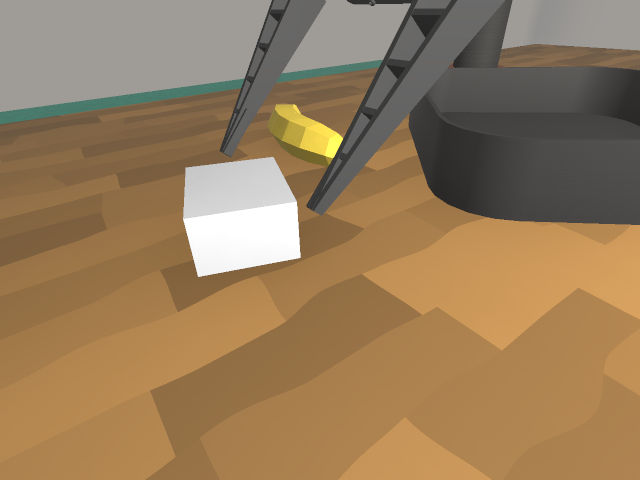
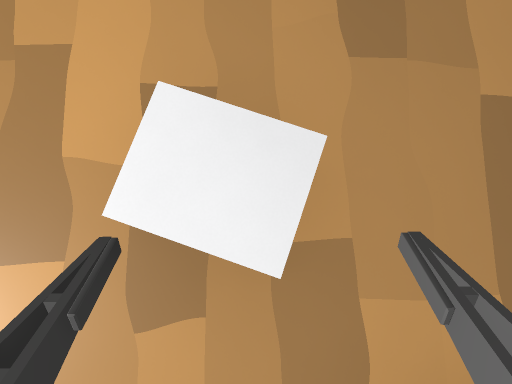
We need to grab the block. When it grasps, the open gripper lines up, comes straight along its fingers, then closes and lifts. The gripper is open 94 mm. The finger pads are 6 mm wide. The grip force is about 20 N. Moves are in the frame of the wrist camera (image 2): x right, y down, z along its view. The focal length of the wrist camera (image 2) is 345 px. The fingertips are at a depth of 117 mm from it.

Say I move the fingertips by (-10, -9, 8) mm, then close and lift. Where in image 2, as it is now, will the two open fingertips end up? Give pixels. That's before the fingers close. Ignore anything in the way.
(102, 215) and (363, 210)

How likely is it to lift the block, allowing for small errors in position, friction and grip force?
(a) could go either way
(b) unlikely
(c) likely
c
